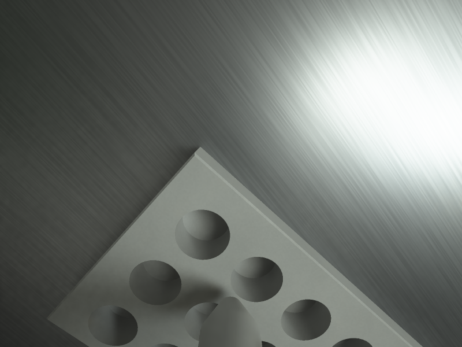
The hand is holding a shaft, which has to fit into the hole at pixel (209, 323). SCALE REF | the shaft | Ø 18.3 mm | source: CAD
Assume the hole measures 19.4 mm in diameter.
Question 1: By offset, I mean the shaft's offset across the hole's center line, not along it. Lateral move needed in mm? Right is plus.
-7 mm
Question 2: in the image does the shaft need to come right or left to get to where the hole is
left
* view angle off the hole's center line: 46 degrees
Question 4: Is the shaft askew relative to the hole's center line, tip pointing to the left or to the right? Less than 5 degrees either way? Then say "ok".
ok
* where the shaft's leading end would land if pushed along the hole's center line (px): (230, 292)
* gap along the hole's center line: 6 mm
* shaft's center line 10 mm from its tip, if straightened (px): (230, 331)
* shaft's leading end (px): (230, 305)
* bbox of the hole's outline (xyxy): [184, 302, 233, 343]
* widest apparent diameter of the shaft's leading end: 22 px
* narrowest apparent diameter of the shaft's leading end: 18 px
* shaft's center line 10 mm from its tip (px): (230, 331)
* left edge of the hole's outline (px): (184, 321)
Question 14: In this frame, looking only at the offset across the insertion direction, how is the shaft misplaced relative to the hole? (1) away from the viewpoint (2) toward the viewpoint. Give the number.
2
